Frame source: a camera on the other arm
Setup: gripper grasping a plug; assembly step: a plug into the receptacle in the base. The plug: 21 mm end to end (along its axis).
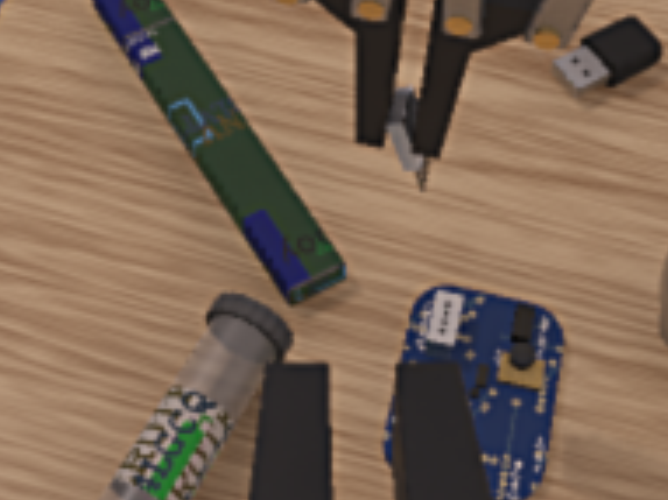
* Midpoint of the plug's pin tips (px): [426, 177]
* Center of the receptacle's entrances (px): [445, 317]
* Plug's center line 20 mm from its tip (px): [400, 108]
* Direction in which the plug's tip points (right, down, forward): [0.33, 0.69, 0.65]
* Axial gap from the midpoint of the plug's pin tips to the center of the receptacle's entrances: 63.6 mm
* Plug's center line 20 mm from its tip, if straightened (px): [436, 119]
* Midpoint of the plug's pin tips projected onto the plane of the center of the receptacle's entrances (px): [400, 323]
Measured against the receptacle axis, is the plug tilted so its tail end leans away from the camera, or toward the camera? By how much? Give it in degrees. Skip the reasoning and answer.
Away, 7.4 degrees
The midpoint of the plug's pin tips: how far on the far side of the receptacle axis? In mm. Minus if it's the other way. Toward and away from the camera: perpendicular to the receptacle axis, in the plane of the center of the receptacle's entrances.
-4.2
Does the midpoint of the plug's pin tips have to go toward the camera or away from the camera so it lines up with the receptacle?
Away
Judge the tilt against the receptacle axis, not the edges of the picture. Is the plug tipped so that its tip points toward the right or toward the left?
Its tip points toward the right.
